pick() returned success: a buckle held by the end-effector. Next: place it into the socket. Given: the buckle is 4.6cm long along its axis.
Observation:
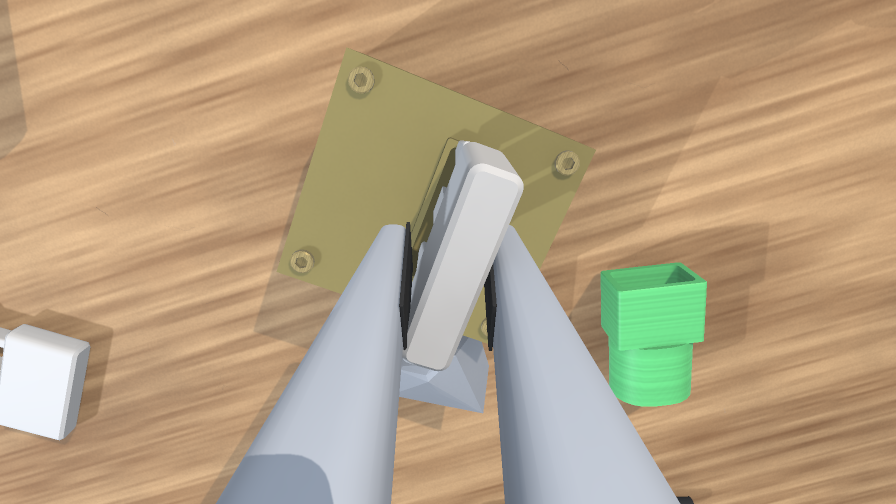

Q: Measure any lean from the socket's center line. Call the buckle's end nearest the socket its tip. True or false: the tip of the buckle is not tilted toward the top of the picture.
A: False

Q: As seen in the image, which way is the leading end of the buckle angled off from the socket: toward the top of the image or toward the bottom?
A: top

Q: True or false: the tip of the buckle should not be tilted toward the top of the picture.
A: True

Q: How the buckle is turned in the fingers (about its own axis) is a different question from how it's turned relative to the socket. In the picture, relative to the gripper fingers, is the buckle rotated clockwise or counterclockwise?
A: It's rotated clockwise.

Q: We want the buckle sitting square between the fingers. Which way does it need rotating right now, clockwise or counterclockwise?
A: It needs rotating counterclockwise, by 20°.

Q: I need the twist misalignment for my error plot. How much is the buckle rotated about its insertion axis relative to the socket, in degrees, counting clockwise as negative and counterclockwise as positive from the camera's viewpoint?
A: 2°

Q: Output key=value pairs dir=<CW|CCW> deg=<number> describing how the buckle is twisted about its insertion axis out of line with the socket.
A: dir=CCW deg=2

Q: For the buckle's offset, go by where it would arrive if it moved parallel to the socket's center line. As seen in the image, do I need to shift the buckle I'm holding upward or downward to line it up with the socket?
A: downward

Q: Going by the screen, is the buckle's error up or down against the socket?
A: The error is up on the screen.

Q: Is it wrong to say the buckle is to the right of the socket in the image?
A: No

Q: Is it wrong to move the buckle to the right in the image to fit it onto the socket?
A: Yes
